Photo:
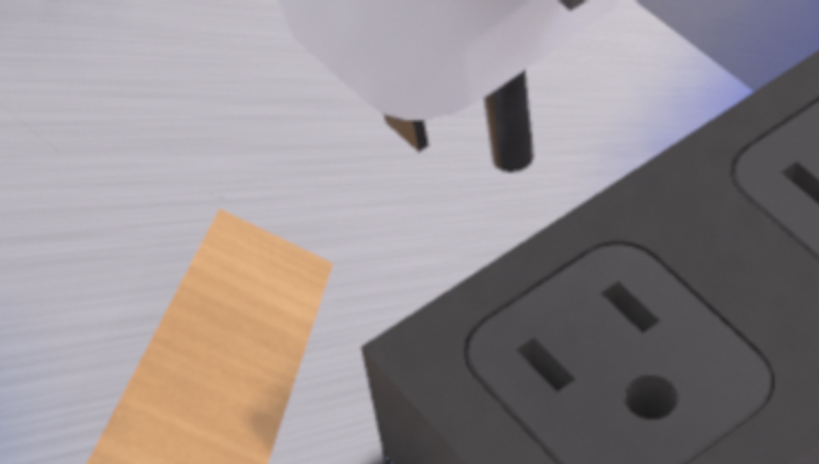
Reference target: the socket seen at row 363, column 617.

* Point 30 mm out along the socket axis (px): (630, 183)
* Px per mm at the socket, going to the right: 8.8
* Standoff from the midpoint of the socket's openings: 15.5 mm
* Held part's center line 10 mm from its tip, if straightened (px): (475, 62)
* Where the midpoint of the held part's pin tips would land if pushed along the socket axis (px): (485, 223)
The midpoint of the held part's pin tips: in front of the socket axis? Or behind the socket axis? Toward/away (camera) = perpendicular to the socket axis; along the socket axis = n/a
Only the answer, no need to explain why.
Behind
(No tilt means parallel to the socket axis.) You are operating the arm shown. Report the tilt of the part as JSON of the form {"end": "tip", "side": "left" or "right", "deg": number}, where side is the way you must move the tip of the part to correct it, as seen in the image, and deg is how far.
{"end": "tip", "side": "left", "deg": 4}
